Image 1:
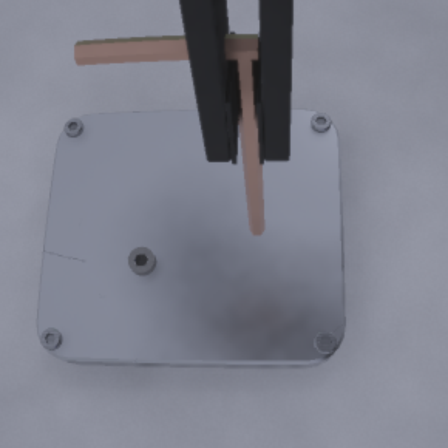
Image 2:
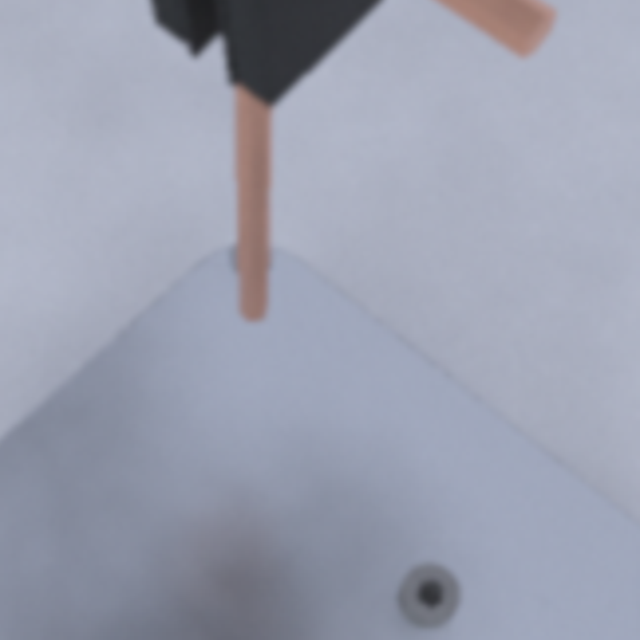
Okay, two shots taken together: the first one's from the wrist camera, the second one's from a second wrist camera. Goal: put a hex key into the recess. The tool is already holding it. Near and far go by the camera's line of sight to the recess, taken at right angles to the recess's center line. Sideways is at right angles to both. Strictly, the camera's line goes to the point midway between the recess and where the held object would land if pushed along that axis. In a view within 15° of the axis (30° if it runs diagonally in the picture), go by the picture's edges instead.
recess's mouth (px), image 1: (140, 259)
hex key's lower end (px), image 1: (257, 229)
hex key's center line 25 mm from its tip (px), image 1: (253, 178)
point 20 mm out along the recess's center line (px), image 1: (123, 236)
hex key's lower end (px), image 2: (253, 310)
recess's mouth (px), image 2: (431, 592)
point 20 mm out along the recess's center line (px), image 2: (463, 538)
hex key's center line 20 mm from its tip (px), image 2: (254, 211)
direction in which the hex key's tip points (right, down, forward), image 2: [-0.05, 0.46, 0.89]
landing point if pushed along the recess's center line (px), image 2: (244, 419)
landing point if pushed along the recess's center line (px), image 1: (261, 265)
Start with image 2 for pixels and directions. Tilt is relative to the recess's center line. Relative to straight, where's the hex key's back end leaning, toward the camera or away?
It's leaning toward the camera.
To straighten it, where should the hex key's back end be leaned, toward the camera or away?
It should be leaned away from the camera.
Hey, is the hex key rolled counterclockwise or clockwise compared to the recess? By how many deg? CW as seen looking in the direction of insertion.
Can't tell exactly from this view: somewhere between 19 degrees clockwise and 12 degrees counterclockwise. I'd look again from closer, or from another side.
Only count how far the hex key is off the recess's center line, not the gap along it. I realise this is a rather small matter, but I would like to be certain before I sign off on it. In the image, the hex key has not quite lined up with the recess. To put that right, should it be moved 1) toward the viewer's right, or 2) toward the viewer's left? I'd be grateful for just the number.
1
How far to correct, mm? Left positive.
-28.1 mm
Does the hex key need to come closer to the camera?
Yes.
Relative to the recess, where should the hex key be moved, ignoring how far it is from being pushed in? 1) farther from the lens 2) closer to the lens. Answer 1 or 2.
2
